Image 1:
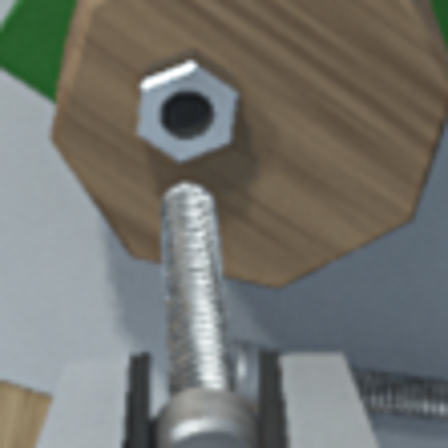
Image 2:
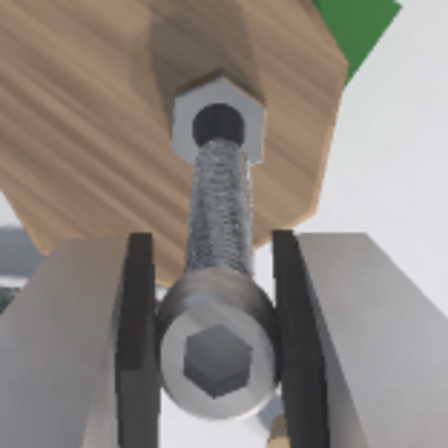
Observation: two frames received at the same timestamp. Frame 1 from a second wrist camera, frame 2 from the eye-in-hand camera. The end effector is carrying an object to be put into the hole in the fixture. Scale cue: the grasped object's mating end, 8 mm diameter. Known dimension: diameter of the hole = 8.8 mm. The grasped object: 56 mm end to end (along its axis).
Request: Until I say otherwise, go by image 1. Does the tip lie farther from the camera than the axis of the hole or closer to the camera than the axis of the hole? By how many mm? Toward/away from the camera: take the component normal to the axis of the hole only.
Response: farther, 2.2 mm

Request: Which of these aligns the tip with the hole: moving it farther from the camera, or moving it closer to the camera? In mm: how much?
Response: closer, 2.2 mm

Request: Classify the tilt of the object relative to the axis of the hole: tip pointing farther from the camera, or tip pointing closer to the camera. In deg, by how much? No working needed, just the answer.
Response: 0°

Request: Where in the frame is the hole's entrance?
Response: (186, 114)

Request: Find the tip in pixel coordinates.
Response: (187, 207)

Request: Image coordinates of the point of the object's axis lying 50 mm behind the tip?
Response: (205, 435)

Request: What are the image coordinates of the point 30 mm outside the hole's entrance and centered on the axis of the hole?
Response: (186, 214)

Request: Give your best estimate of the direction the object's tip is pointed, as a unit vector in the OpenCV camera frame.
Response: [-0.08, -0.29, 0.95]

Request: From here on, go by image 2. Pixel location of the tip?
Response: (221, 165)

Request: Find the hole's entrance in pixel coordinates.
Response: (218, 130)

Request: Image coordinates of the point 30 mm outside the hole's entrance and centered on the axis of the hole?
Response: (225, 195)

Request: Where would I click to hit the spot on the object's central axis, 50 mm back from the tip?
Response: (217, 331)

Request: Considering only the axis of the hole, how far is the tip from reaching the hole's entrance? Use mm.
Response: 24.5 mm

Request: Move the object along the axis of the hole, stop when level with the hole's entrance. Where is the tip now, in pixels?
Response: (217, 116)

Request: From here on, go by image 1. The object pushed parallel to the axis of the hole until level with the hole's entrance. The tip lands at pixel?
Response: (188, 127)
